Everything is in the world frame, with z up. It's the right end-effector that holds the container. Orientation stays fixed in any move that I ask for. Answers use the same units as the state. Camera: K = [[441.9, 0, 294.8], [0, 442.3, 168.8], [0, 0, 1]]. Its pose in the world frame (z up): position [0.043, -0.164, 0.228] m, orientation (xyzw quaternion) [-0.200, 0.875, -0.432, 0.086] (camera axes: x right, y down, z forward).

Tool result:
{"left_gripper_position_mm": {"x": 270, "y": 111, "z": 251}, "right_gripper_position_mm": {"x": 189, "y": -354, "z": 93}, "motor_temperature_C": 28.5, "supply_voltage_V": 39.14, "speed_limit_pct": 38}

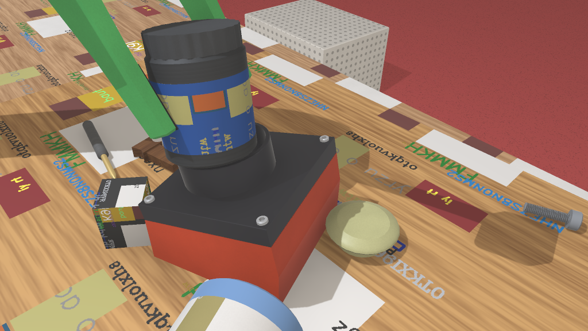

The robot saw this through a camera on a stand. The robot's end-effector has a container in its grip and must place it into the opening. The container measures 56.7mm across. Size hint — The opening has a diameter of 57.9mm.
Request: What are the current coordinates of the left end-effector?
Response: {"x": 270, "y": 111, "z": 251}
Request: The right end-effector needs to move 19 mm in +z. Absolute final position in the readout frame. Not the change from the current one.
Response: {"x": 189, "y": -354, "z": 112}
